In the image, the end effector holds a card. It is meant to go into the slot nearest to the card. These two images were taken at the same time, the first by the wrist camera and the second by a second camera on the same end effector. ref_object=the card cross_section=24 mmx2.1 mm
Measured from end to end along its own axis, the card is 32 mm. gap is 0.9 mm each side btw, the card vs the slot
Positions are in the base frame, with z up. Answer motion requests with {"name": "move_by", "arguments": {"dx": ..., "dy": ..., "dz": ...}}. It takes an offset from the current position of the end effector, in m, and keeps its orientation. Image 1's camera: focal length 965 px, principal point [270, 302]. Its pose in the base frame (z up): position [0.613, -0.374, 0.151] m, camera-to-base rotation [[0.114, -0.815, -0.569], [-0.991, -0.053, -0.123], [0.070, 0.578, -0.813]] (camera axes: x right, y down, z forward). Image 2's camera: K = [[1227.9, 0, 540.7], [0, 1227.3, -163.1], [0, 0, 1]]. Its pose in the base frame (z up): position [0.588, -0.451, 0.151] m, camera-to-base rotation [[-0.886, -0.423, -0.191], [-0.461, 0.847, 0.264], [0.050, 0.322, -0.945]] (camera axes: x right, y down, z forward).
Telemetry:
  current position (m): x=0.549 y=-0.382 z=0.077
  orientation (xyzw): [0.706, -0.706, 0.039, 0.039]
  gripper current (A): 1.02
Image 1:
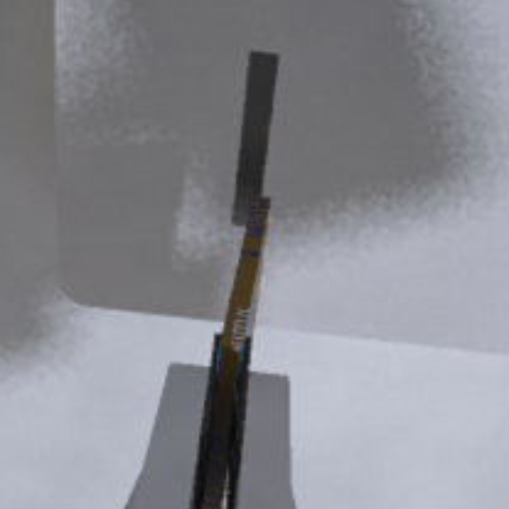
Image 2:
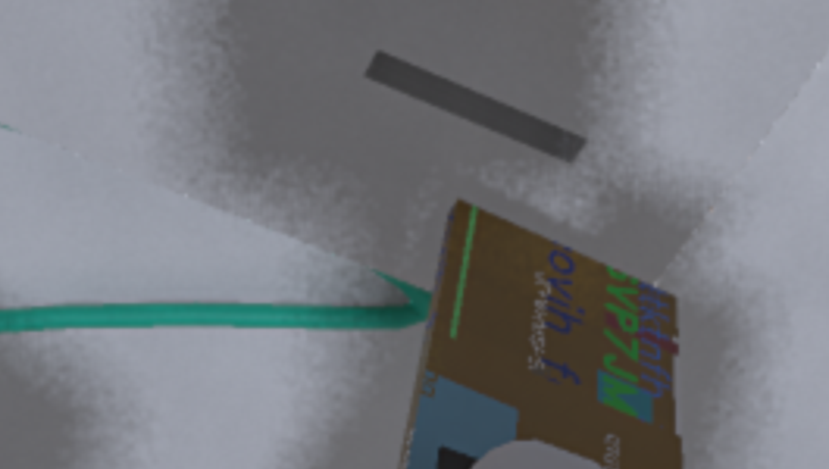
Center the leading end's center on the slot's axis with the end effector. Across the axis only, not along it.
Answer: {"name": "move_by", "arguments": {"dx": 0.010, "dy": 0.002, "dz": 0.000}}
